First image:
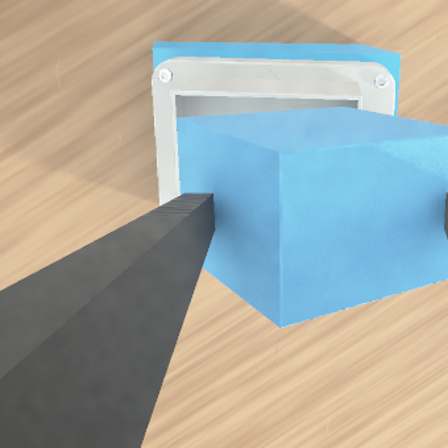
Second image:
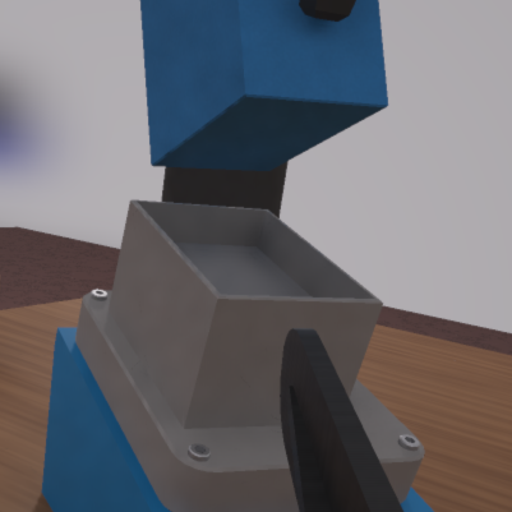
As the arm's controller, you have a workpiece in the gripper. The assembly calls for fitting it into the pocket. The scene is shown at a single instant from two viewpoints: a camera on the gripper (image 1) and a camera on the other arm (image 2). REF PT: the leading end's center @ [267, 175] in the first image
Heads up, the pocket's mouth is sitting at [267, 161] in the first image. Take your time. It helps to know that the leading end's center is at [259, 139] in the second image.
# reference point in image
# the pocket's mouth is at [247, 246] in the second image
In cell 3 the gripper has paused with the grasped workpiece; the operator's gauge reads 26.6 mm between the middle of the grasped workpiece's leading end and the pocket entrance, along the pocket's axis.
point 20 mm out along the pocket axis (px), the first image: [260, 178]
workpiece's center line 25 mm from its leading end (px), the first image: [317, 195]
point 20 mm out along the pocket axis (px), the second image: [267, 170]
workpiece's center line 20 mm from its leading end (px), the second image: [253, 59]
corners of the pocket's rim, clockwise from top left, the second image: [136, 201], [266, 210], [375, 299], [221, 294]
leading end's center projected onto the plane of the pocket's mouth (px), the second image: [232, 241]
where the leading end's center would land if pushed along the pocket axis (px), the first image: [275, 153]

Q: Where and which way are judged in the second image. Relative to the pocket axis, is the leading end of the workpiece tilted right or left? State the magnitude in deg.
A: 19° right

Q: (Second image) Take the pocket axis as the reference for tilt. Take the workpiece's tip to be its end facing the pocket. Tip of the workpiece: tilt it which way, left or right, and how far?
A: 19° to the left

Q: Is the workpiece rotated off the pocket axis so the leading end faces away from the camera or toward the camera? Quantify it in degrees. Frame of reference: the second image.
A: 30° toward

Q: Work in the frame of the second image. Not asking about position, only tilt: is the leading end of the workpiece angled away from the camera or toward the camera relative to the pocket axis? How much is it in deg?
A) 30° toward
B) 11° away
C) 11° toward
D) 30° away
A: A

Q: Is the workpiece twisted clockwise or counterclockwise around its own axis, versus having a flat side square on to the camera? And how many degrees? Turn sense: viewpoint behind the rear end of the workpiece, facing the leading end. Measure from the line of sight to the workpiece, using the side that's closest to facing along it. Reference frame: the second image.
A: 31° counterclockwise

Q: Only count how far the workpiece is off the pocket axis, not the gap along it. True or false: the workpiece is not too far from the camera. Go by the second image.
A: False

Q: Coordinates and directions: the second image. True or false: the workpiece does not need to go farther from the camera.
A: True

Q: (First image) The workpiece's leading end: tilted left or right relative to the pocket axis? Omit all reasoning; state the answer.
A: left

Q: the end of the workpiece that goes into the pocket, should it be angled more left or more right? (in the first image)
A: right
